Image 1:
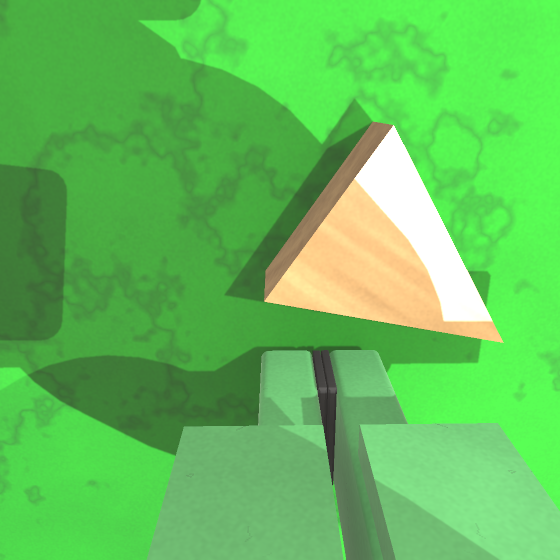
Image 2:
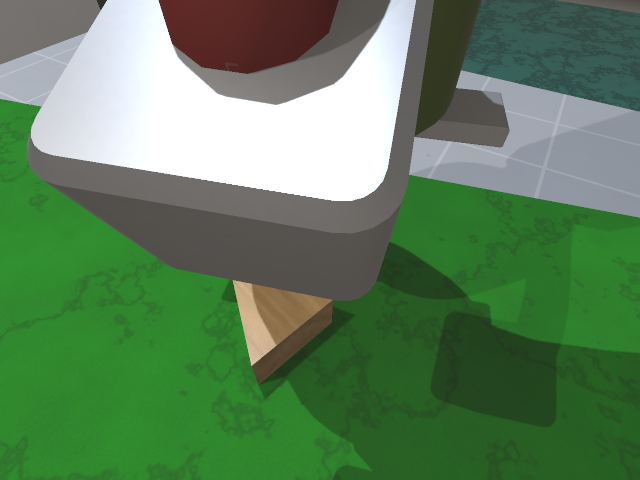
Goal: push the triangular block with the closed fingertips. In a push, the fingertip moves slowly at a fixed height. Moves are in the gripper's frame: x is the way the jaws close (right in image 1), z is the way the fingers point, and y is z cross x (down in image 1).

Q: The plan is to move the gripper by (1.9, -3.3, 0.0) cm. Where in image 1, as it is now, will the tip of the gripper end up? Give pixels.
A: (411, 260)

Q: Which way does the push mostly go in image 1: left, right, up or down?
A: up

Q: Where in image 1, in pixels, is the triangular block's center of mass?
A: (378, 248)

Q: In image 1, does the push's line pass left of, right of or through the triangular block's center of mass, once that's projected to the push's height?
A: Right of it

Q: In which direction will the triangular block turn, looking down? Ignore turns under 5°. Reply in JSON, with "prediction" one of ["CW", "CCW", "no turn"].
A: {"prediction": "CCW"}
